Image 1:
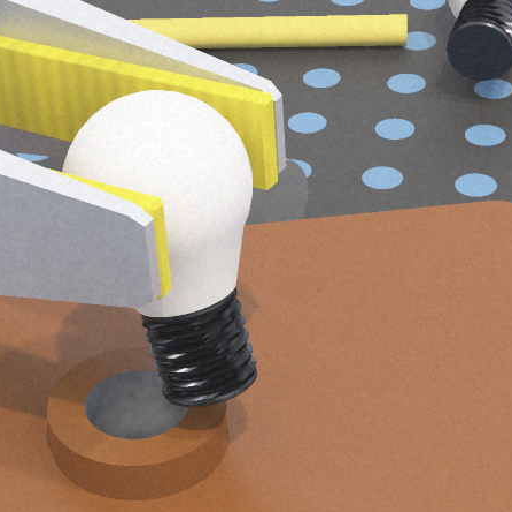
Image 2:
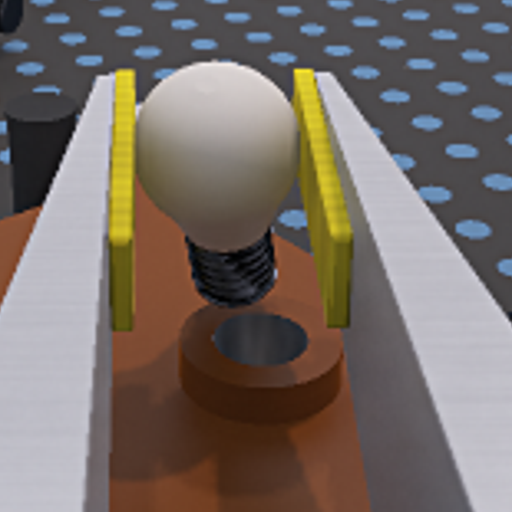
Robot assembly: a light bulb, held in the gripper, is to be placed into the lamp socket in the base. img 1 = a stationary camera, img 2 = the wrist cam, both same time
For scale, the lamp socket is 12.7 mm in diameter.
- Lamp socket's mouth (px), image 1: [136, 404]
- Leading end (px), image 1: [210, 385]
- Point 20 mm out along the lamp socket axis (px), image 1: [125, 272]
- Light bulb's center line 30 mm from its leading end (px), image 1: [146, 150]
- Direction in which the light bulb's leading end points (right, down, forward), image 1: [0.28, 0.89, 0.35]
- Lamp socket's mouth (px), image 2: [260, 338]
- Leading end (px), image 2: [234, 276]
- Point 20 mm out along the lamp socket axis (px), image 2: [263, 206]
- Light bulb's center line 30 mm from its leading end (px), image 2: [212, 121]
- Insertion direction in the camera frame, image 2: [0.01, 0.94, 0.33]
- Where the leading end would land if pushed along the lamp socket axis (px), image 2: [234, 302]
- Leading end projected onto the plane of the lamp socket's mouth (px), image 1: [212, 412]
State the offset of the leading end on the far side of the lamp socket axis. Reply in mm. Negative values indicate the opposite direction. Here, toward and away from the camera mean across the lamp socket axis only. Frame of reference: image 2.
+8.6
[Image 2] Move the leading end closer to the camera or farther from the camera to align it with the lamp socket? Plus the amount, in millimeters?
Closer, 8.6 mm
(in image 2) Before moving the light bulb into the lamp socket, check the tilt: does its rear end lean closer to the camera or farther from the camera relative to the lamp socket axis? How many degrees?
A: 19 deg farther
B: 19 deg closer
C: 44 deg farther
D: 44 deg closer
B
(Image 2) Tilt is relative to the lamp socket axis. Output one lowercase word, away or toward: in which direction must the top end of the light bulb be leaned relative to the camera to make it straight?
away
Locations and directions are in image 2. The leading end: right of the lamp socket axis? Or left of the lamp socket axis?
Left
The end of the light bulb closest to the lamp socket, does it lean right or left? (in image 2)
It leans right.
